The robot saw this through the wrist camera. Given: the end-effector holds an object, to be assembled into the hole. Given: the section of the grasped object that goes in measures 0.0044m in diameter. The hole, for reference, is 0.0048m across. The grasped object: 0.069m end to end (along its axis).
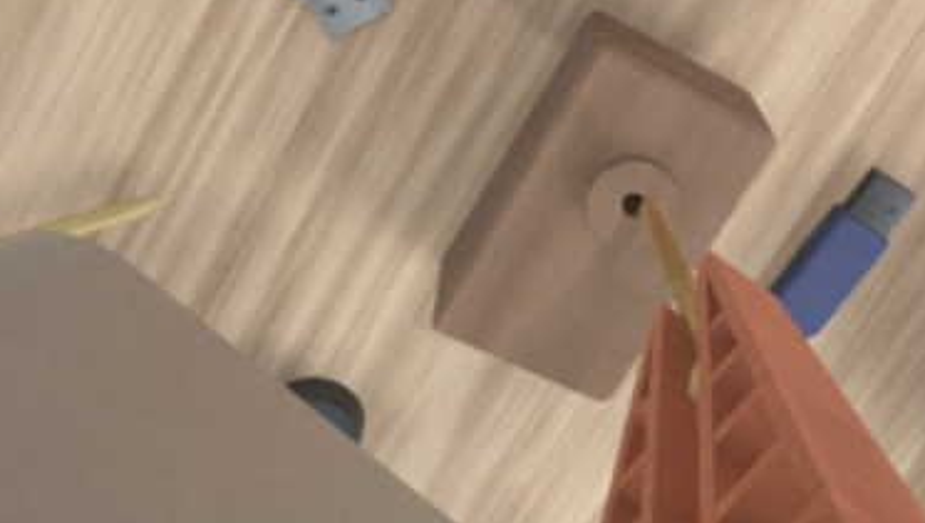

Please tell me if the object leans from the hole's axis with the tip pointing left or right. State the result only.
left
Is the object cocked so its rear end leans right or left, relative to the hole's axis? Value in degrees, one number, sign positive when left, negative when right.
-4
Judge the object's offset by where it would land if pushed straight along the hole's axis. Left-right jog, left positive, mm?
2.8 mm
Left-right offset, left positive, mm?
-2.8 mm
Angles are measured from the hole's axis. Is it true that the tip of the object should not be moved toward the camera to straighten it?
No
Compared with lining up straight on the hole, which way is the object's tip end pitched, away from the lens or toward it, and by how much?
Away from the lens, 3°
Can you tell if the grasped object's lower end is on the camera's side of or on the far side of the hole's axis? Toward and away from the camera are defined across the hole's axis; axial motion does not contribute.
camera's side
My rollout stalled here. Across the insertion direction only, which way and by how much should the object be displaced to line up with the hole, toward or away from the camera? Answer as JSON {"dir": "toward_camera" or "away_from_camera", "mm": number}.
{"dir": "away_from_camera", "mm": 2.1}
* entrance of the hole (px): (633, 205)
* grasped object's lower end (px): (646, 196)
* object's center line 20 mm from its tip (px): (663, 238)
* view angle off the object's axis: 23°
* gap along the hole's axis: 2.2 mm
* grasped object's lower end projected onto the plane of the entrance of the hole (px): (645, 192)
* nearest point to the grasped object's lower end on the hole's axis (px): (634, 209)
